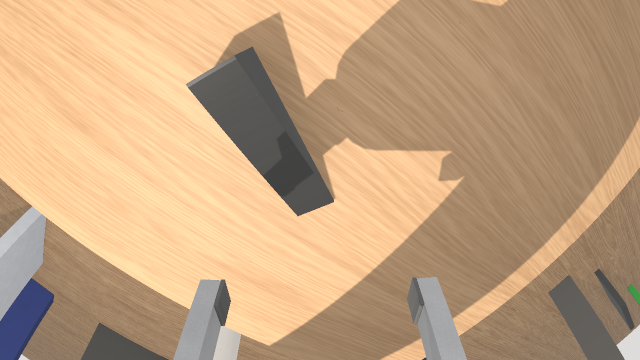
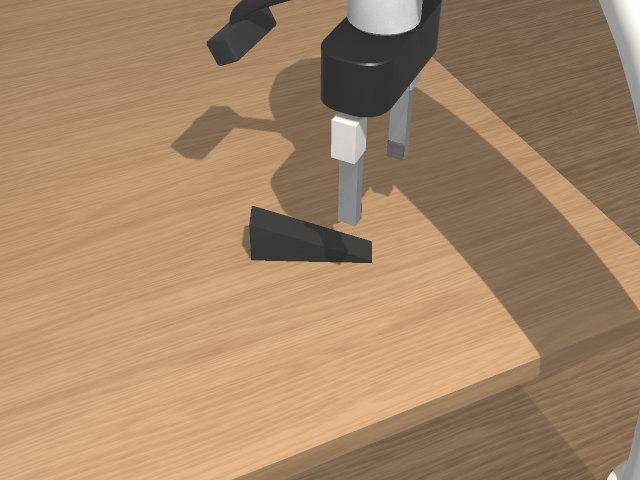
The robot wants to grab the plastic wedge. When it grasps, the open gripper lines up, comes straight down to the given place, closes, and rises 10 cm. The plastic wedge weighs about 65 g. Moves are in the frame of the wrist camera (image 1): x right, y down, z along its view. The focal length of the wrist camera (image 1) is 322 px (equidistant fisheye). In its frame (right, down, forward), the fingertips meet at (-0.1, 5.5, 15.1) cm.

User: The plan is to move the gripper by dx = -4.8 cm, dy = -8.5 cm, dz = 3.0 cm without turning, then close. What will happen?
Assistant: It's held firmly, and lifts cleanly.

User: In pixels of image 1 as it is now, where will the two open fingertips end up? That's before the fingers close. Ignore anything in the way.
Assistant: (166, 131) and (313, 126)

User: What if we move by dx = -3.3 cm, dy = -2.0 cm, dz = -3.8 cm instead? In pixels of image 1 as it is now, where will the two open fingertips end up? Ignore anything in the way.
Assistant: (127, 265) and (351, 274)

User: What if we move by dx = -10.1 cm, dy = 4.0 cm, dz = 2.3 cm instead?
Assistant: (106, 318) and (227, 335)
